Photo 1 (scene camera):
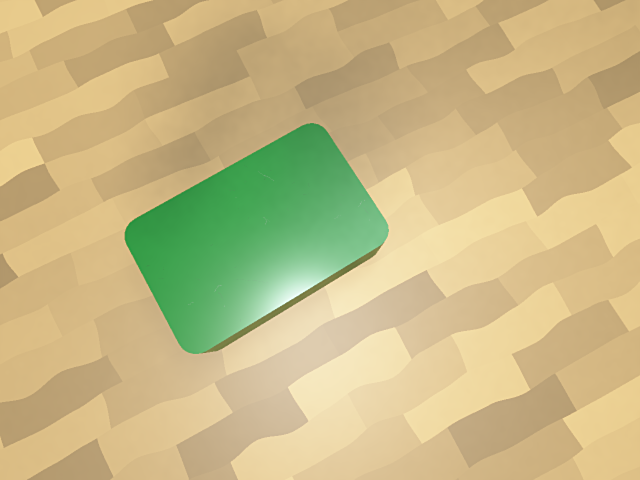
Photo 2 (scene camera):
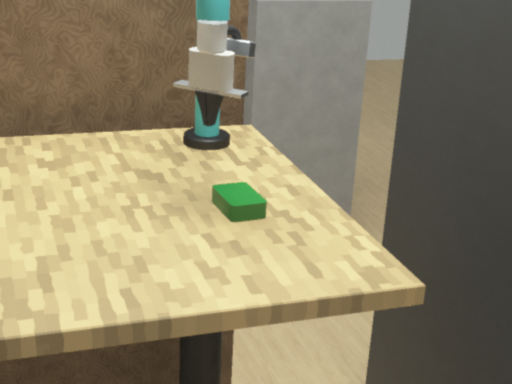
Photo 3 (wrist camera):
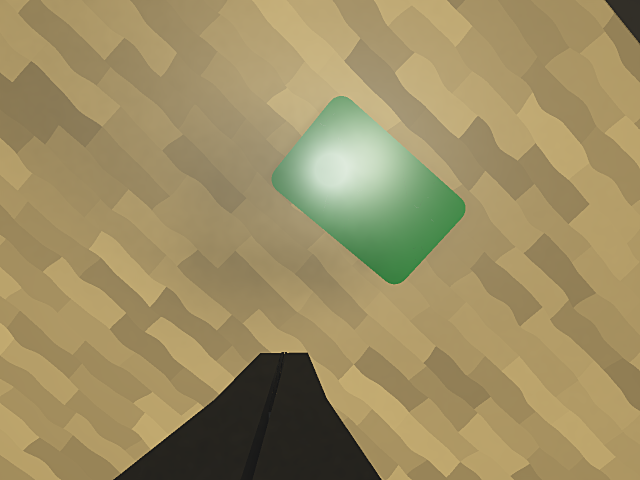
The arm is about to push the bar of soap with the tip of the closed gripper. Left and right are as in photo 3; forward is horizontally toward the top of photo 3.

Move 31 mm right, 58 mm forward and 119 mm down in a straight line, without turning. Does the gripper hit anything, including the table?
Yes
